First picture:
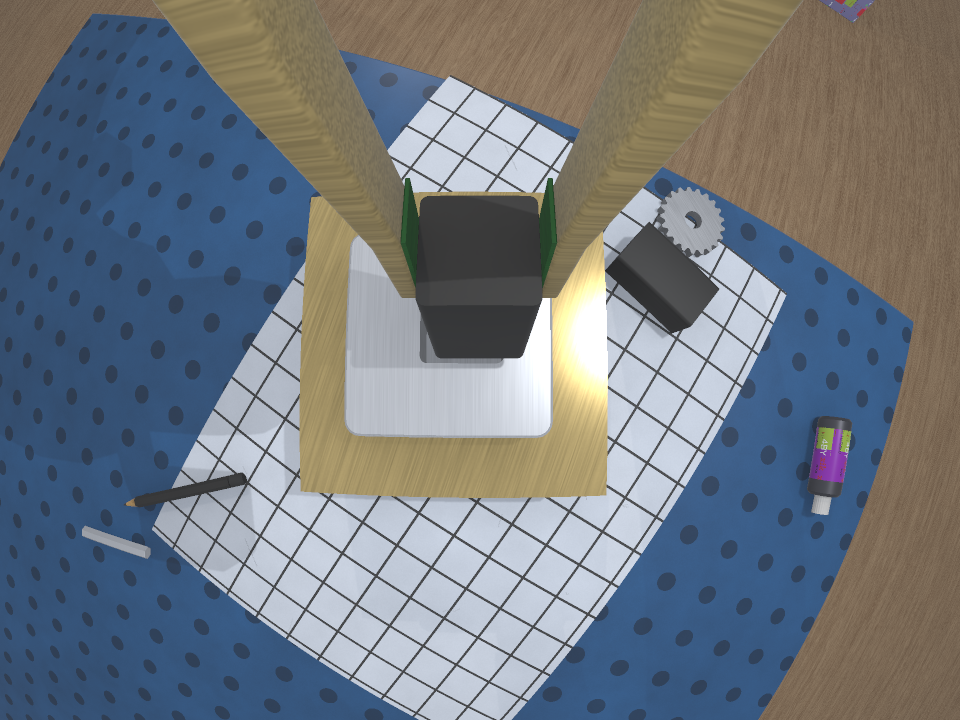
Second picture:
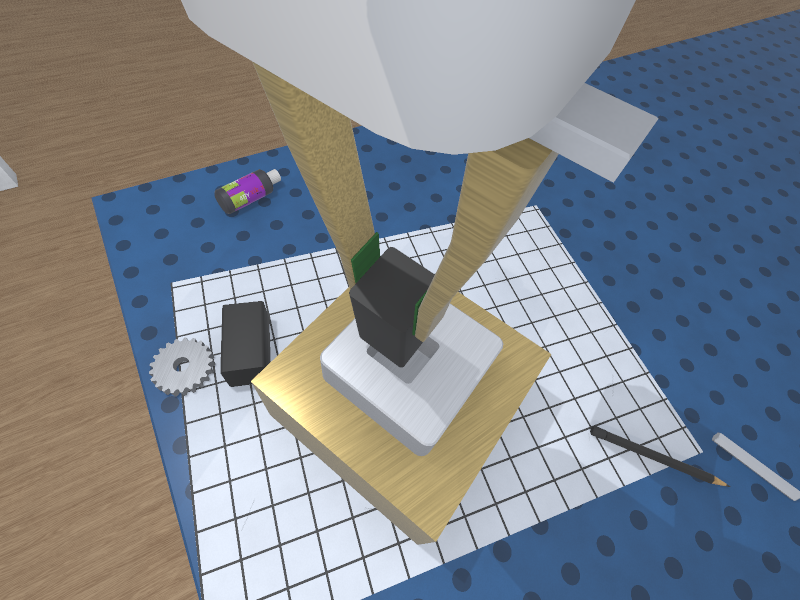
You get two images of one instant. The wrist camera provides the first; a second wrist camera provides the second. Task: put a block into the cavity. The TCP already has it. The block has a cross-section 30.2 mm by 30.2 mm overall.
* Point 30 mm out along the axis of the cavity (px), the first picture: (458, 307)
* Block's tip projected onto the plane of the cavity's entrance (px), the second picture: (394, 341)
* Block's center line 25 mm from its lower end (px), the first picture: (479, 289)
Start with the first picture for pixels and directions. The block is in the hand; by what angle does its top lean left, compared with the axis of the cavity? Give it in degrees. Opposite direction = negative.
0
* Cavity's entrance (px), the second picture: (403, 348)
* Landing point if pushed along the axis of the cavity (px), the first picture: (479, 321)
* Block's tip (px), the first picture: (479, 315)
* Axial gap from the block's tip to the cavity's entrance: 13.4 mm
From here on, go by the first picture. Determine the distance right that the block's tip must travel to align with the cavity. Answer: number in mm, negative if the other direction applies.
-6.5
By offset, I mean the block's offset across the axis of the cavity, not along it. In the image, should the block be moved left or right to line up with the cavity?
Left
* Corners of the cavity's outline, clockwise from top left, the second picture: (398, 314), (441, 345), (409, 385), (364, 351)
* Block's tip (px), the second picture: (396, 331)
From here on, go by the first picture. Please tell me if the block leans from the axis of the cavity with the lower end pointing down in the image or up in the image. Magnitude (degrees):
9 degrees down
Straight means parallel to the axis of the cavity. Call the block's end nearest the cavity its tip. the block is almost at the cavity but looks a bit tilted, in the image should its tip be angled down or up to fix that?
its tip should be angled up.
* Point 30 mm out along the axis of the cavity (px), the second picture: (409, 323)
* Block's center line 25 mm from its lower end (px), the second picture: (396, 313)
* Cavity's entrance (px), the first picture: (461, 321)
